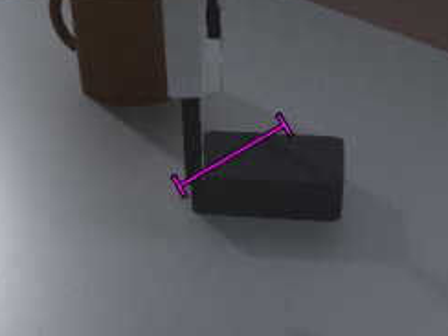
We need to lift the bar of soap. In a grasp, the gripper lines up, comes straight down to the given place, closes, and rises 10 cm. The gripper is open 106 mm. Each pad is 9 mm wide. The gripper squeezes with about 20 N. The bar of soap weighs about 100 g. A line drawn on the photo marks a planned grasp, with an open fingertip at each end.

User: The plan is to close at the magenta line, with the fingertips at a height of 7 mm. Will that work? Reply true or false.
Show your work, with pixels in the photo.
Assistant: Open fingertips: [179, 186] and [284, 124]
Way in: clear.
The fingers overlap it by 18 mm from their tips.
They meet a corner or a slope.
That's too steep for friction to hold.
Answer: false
